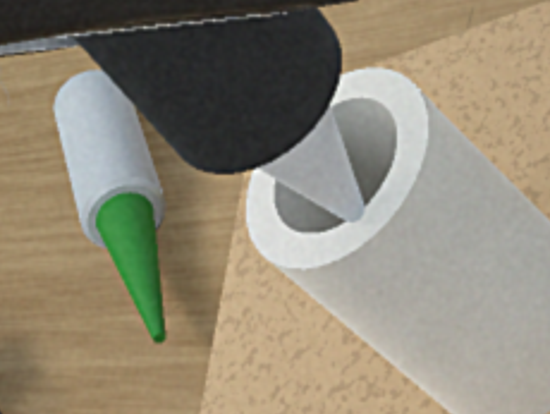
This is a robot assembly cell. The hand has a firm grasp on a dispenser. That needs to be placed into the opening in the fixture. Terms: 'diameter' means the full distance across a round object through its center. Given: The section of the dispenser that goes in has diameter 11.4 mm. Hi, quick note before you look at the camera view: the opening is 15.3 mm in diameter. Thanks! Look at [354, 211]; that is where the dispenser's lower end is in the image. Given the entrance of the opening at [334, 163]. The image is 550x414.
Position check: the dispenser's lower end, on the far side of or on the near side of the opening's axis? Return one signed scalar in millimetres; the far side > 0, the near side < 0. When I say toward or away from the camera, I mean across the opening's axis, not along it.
-7
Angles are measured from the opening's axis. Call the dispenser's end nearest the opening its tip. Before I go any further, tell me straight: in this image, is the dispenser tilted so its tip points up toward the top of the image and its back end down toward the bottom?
No
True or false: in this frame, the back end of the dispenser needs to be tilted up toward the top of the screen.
False
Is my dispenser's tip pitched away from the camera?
Yes.
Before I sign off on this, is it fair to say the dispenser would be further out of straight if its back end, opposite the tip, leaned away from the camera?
No
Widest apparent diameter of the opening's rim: 155 px
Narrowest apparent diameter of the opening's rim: 98 px
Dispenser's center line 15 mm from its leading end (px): [282, 122]
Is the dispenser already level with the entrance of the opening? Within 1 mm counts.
Yes
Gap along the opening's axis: 0 mm
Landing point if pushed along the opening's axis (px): [356, 213]
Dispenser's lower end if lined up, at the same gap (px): [332, 161]
